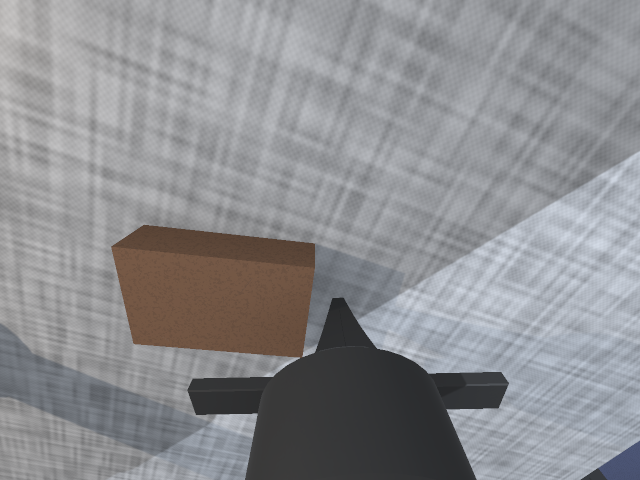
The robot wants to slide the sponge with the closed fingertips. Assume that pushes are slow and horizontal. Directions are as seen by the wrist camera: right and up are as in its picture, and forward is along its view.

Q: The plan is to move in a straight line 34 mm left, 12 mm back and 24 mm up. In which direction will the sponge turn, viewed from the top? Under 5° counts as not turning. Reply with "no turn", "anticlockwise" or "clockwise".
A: anticlockwise

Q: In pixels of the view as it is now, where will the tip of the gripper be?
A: [277, 267]

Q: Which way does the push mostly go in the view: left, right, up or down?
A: left

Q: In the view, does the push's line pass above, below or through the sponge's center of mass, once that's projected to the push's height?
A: Above it

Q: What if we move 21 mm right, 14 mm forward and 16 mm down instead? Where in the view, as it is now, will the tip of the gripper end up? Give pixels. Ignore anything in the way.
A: [369, 324]
